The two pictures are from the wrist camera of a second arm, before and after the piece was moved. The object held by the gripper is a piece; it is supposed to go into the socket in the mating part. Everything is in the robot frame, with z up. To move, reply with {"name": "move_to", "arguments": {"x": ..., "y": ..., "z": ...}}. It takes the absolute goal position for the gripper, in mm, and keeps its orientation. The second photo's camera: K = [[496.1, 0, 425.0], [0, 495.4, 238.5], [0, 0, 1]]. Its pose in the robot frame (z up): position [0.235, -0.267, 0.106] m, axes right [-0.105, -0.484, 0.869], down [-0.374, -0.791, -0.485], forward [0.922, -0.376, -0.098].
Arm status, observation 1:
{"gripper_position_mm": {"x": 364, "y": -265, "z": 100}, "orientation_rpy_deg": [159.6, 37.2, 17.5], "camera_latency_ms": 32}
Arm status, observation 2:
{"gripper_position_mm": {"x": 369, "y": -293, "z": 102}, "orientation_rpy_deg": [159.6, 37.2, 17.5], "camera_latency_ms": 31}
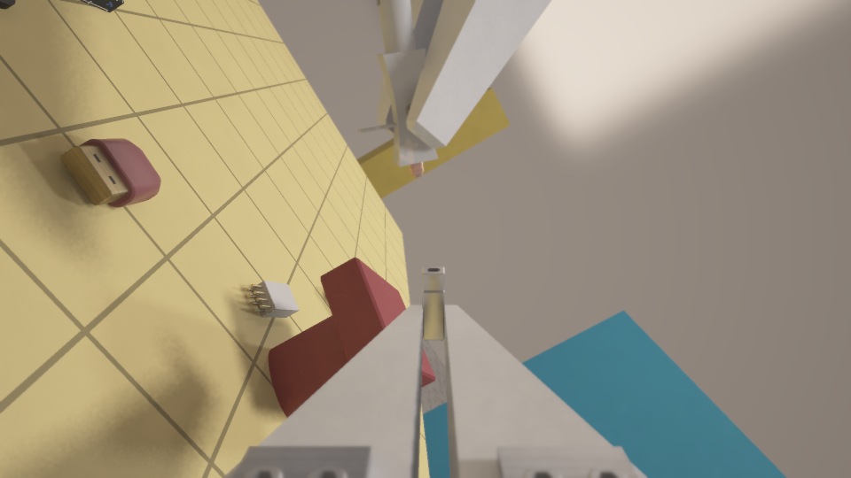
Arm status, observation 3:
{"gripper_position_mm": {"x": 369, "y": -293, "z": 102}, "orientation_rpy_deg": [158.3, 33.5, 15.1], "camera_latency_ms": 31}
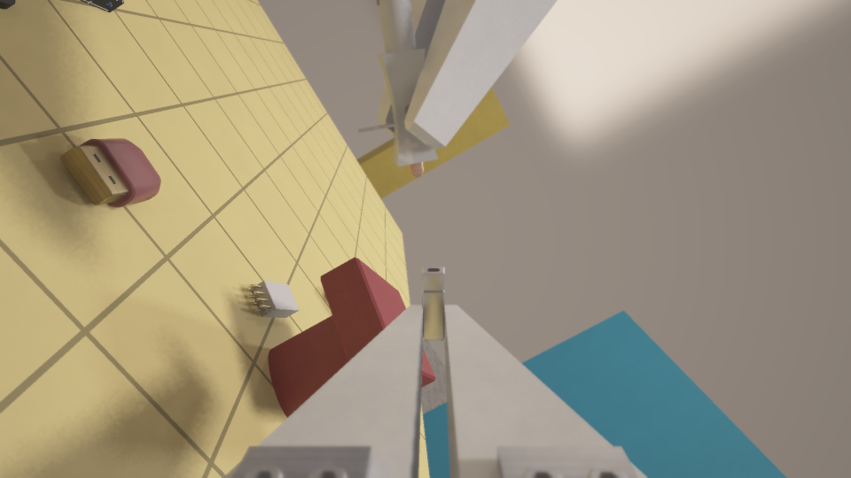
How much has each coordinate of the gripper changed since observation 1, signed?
{"x": 5, "y": -28, "z": 2}
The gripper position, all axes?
{"x": 369, "y": -293, "z": 102}
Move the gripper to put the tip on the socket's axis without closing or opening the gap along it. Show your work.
Now at {"x": 369, "y": -293, "z": 102}
Move by {"x": 0, "y": -2, "z": 4}
x: 369 + 0 = 369
y: -293 - 2 = -295
z: 102 + 4 = 106
=> {"name": "move_to", "arguments": {"x": 369, "y": -295, "z": 106}}
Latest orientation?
[158.3, 33.5, 15.1]
